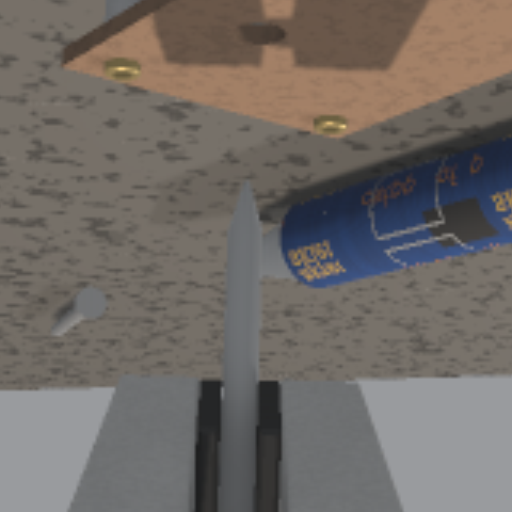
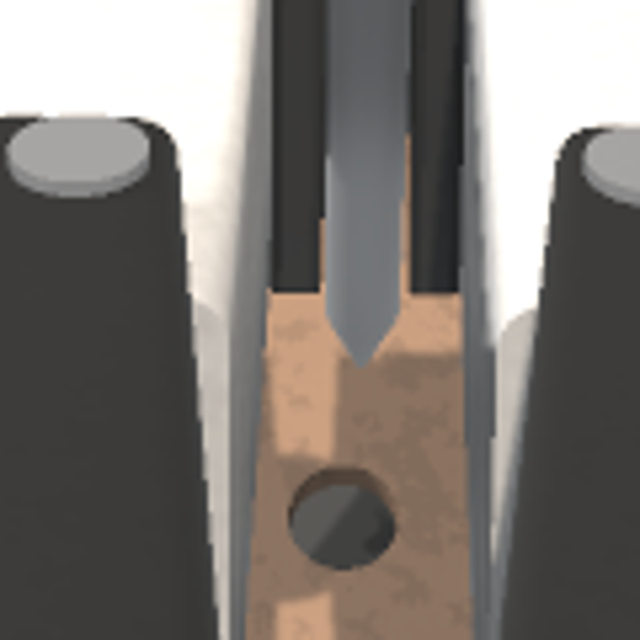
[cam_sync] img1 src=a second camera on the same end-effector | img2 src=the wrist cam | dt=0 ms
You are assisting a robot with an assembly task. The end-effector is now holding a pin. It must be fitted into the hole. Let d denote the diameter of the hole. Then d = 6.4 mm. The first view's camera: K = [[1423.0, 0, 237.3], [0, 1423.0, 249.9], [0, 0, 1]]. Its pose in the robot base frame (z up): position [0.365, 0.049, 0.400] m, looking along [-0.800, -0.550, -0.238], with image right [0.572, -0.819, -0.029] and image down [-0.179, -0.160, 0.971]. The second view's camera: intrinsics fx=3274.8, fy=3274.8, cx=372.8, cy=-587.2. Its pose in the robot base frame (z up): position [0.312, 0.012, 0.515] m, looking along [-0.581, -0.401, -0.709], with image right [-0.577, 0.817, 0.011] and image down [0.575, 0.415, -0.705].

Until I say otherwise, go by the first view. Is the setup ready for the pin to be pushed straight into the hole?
Yes. It's lined up and straight, so slide it straight in.
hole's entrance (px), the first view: (258,33)
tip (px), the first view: (247,181)
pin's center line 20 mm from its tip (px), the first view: (241,359)
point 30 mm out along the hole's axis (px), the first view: (251,290)
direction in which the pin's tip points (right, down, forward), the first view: [0.03, -0.97, 0.24]
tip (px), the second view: (360,362)
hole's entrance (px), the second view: (343,517)
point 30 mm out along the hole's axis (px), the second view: (346,241)
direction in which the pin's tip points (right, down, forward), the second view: [-0.02, 0.70, 0.71]
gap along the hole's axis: 17.6 mm
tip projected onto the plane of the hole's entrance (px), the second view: (358,516)
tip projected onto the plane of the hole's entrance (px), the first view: (251,33)
